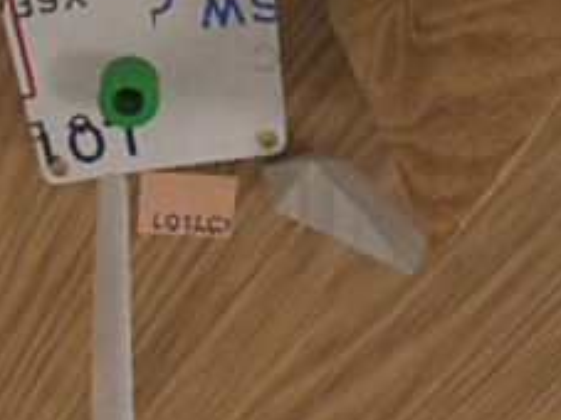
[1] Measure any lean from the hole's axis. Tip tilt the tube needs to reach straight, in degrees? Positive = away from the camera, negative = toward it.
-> +2°
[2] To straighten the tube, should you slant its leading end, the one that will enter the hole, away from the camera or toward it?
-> away
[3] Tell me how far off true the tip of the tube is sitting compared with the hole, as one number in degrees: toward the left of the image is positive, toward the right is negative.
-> 2°
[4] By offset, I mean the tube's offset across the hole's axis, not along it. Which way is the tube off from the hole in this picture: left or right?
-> left
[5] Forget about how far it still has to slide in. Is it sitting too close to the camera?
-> No
